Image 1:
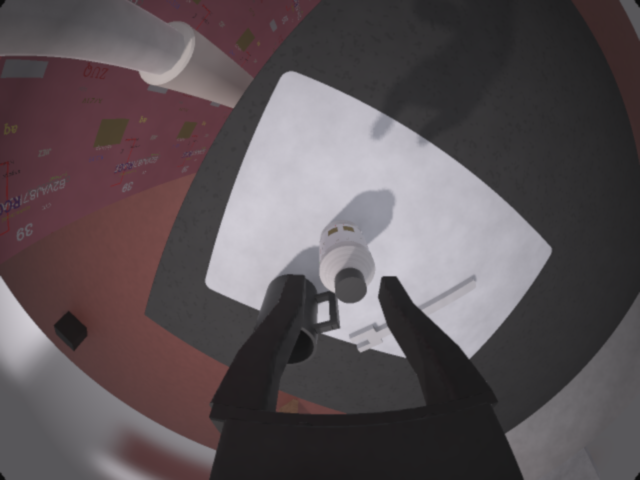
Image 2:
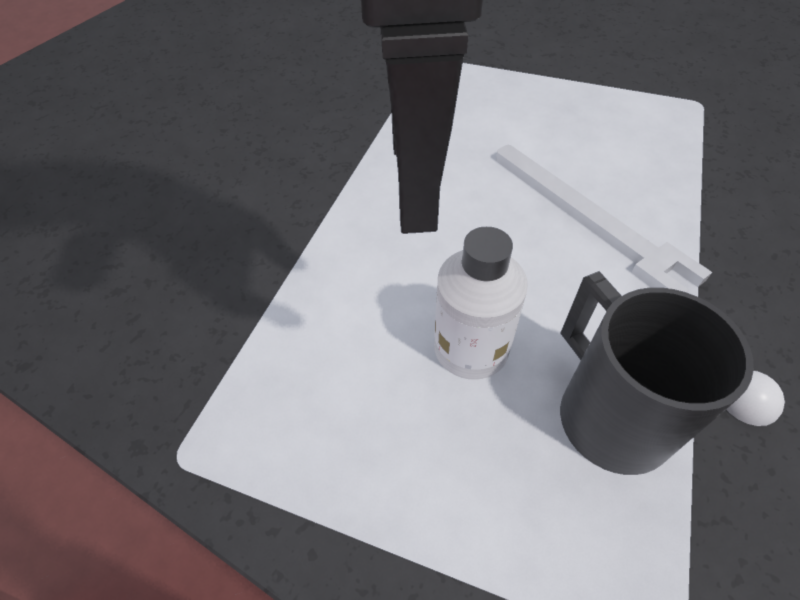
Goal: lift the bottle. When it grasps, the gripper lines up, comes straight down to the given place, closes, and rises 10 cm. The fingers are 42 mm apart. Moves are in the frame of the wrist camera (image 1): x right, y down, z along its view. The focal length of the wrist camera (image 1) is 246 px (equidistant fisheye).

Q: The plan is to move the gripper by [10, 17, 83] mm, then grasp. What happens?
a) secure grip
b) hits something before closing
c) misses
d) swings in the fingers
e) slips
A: a
